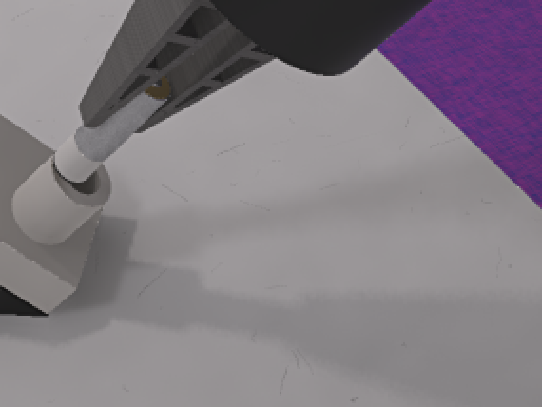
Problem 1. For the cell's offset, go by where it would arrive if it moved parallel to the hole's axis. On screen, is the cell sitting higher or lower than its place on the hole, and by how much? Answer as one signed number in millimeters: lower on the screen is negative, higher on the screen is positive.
+5.3 mm
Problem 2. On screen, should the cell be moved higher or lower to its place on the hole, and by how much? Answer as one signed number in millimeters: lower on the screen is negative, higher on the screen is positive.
-5.3 mm
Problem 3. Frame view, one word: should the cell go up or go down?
down
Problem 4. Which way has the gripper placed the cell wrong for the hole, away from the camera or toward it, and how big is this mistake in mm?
Toward the camera, 3.1 mm.
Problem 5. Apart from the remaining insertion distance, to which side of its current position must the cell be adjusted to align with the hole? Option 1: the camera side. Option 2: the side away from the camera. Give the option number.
2
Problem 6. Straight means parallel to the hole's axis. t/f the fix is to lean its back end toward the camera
false
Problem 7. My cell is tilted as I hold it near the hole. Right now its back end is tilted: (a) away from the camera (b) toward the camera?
b
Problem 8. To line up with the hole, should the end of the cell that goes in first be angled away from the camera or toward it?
toward
